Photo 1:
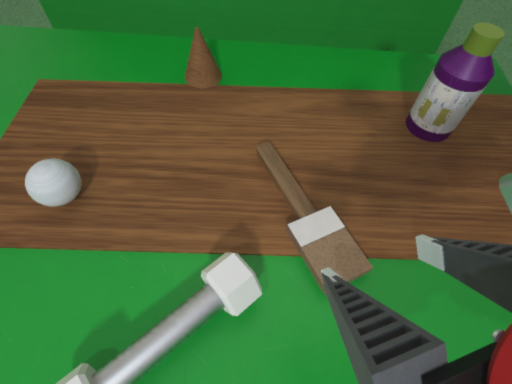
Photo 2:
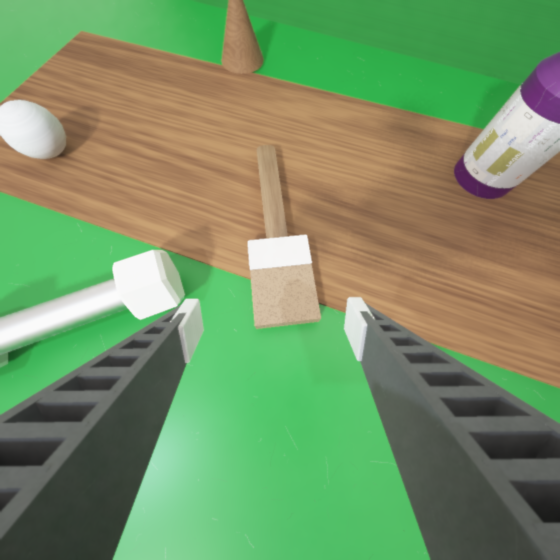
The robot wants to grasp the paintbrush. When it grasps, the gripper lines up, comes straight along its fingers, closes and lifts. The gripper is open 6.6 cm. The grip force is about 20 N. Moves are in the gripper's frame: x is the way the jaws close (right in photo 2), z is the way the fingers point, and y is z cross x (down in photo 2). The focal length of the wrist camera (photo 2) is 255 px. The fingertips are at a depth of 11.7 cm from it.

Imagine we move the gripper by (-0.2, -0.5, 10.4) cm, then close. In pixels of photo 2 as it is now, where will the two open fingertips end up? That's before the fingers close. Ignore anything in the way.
(232, 242) and (312, 241)

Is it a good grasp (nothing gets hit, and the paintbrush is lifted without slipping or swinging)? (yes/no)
yes
